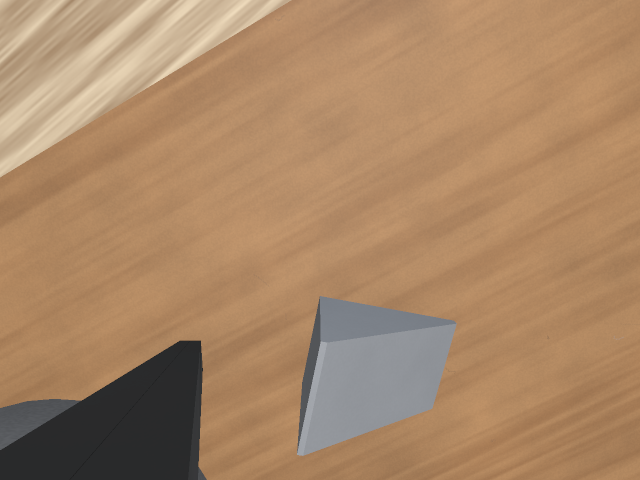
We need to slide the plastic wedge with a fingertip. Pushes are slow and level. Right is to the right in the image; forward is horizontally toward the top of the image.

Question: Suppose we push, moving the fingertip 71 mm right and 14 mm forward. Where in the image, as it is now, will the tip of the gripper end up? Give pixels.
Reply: (377, 318)

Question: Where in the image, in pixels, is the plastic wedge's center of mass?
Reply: (362, 365)

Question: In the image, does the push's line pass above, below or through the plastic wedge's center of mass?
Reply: Above it

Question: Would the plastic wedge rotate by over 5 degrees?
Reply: Yes
